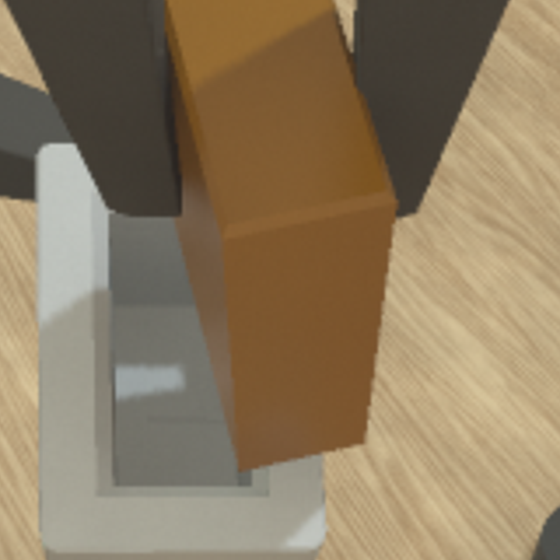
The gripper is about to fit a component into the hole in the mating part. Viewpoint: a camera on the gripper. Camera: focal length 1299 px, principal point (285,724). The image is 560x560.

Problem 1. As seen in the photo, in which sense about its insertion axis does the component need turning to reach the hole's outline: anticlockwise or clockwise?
clockwise
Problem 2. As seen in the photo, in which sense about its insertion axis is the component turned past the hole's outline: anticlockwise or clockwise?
anticlockwise
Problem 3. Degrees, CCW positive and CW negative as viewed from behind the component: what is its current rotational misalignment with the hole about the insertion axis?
11°
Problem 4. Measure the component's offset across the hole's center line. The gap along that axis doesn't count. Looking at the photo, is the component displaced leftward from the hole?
No
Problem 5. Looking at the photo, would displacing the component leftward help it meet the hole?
Yes
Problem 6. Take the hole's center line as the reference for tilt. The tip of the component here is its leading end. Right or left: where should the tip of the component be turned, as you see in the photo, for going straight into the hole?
left
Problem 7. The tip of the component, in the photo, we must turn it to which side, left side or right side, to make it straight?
left
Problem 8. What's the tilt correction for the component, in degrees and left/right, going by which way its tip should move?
6° left
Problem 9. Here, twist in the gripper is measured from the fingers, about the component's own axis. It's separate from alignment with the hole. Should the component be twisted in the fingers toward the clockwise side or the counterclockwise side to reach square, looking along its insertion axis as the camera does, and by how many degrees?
the clockwise side, 15 degrees
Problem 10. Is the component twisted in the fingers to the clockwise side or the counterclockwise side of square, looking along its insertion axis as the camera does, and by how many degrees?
the counterclockwise side, 15 degrees
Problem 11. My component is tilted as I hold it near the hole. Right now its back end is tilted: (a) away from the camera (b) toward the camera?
a
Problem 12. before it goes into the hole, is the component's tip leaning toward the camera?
yes
